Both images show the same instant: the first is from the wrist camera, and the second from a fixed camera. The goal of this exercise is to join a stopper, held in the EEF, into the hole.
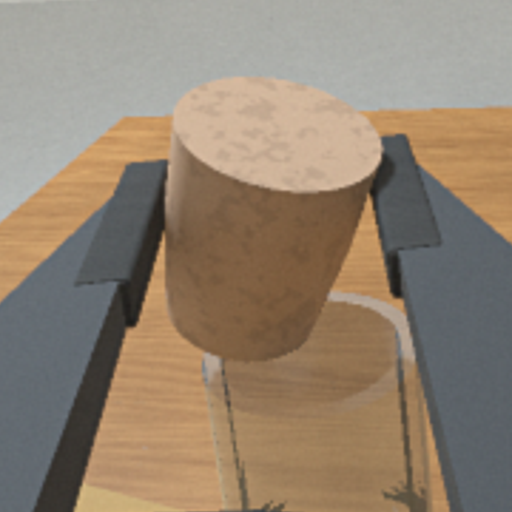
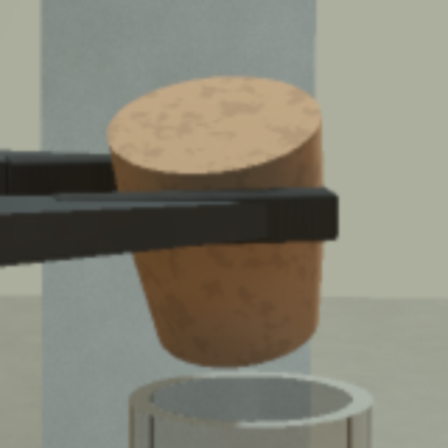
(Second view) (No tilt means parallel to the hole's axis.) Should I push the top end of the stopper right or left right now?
Right

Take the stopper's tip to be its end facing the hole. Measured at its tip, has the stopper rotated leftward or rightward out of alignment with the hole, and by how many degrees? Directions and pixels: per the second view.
Rightward, 6.3°

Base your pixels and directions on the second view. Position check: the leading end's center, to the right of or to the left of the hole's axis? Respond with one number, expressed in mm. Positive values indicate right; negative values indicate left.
-2.1

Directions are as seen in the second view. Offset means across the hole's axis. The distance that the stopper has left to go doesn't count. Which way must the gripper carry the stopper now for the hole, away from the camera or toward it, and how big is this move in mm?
Toward the camera, 10.4 mm.

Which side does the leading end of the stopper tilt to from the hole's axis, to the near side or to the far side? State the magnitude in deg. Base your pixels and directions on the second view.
far side, 19.3°

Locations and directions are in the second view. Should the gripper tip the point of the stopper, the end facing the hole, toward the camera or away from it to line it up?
Toward the camera
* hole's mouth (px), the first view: x=310, y=348
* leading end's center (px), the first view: x=241, y=305
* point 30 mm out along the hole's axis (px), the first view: x=291, y=184
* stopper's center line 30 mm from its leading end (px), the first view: x=273, y=154
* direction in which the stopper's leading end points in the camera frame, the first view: [-0.21, 0.87, 0.44]
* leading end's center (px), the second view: x=238, y=324
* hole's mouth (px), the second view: x=251, y=398
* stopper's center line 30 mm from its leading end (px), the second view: x=217, y=151
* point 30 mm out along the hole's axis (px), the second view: x=253, y=200
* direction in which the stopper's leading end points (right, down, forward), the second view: [0.06, 0.87, 0.49]
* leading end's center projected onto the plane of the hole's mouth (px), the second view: x=237, y=382
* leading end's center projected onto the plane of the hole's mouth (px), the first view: x=248, y=353
